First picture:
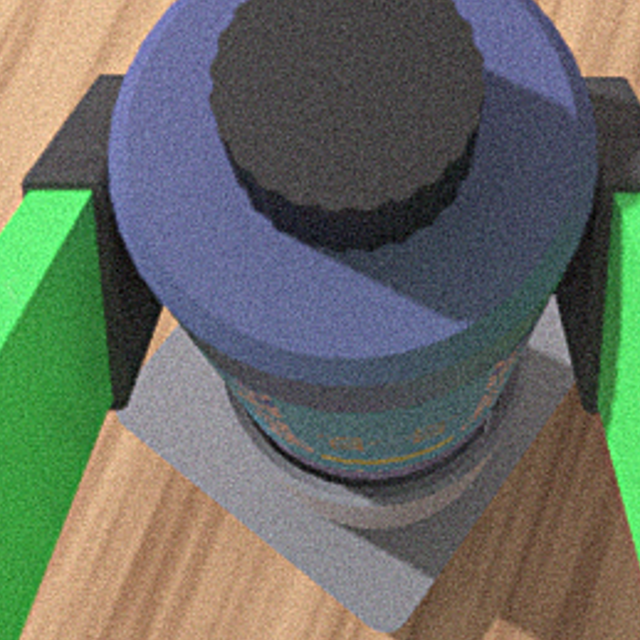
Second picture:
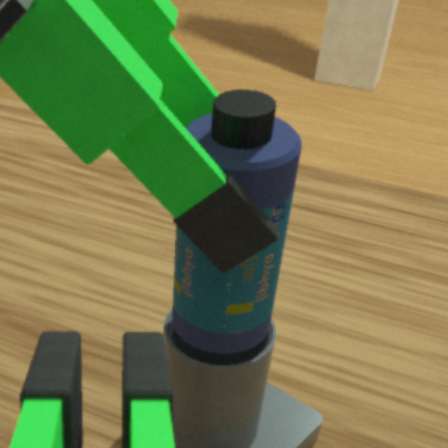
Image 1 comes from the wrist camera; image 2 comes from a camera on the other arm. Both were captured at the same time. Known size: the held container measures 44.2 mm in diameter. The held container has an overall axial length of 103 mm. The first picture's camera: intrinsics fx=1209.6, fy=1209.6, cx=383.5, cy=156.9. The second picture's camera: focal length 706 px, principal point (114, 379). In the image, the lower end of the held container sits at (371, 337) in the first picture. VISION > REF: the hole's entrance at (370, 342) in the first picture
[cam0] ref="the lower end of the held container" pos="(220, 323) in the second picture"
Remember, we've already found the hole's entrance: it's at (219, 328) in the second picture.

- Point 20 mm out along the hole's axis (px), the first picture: (368, 315)
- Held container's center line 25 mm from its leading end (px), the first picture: (367, 301)
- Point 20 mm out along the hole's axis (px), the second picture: (223, 294)
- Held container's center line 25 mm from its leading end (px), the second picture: (225, 279)
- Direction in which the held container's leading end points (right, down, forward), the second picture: [0.02, 0.70, 0.72]
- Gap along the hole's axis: 3.1 mm
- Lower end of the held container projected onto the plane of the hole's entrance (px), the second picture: (219, 328)
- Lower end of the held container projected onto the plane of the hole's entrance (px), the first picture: (371, 341)
